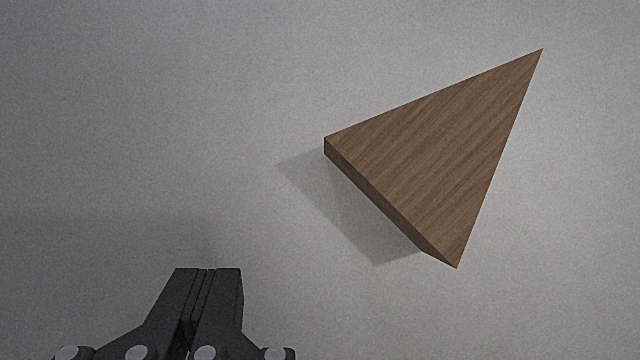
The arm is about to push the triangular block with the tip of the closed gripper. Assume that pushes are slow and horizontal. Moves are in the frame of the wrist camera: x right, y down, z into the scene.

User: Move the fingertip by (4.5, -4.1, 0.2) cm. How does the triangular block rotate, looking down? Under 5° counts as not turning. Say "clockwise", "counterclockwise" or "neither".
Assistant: clockwise
